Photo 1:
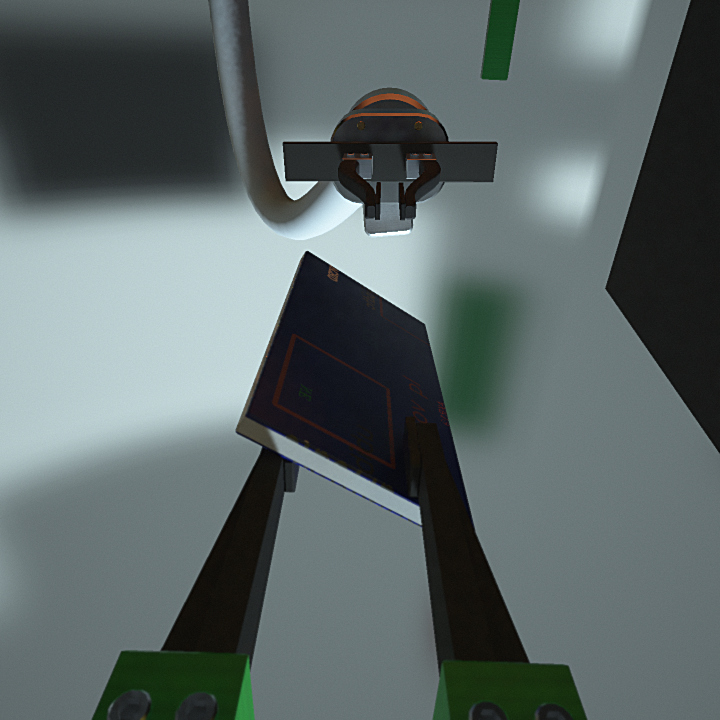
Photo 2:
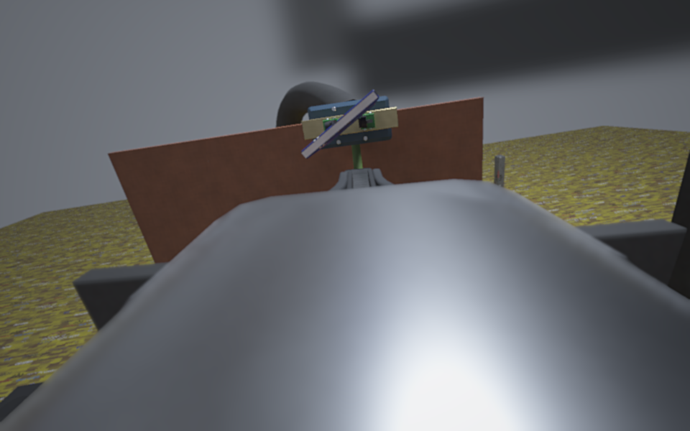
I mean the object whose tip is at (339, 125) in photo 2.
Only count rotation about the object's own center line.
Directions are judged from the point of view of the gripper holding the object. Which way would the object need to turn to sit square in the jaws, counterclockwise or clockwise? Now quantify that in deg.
Counterclockwise, 31.1°
